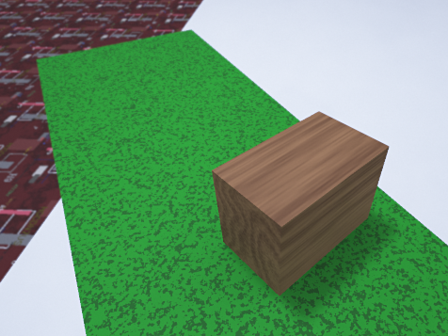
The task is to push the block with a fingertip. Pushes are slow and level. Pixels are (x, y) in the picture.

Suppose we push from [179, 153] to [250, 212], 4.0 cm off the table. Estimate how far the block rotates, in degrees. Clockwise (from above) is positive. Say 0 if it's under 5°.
-49
